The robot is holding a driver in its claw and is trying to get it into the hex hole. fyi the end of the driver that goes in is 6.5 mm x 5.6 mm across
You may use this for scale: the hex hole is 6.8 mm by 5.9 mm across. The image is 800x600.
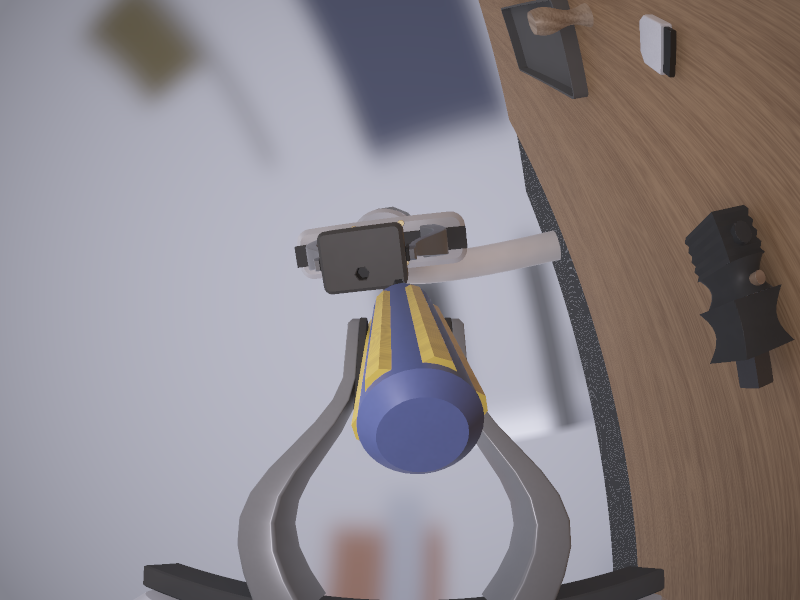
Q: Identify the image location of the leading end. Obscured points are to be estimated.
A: (399, 285)
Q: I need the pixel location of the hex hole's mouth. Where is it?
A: (362, 273)
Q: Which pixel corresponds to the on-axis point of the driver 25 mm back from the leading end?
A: (401, 297)
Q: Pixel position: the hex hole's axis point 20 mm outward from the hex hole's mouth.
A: (355, 281)
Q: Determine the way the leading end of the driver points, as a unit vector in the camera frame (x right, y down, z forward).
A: [-0.03, -0.23, 0.97]
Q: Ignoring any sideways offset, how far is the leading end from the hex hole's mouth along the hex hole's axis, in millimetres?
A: Unclear when looking along the axis: probably 7 to 26 mm. A side view would help.
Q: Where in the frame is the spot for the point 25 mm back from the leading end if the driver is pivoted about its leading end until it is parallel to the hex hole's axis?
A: (396, 298)
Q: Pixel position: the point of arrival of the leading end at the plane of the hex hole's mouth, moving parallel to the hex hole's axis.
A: (400, 280)
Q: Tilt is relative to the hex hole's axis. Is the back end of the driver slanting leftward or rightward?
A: It slants rightward.
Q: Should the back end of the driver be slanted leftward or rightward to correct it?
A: It should be slanted leftward.
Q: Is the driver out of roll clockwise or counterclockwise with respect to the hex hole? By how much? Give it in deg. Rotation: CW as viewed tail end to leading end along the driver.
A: 2° clockwise
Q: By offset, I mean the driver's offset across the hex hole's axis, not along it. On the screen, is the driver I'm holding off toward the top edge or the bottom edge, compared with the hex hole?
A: bottom
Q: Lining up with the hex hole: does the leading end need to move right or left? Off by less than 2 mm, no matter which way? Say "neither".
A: Left
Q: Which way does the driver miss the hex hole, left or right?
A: right
